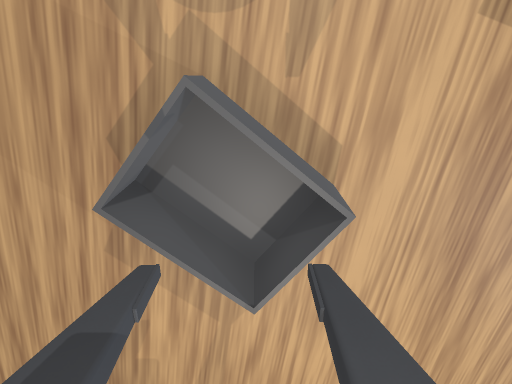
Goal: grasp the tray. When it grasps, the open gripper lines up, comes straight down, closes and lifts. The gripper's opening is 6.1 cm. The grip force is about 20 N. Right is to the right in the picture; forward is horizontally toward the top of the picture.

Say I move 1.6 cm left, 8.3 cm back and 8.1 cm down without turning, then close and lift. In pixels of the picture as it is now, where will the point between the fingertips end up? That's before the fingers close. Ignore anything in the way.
(223, 296)

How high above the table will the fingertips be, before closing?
4.1 cm

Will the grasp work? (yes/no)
no
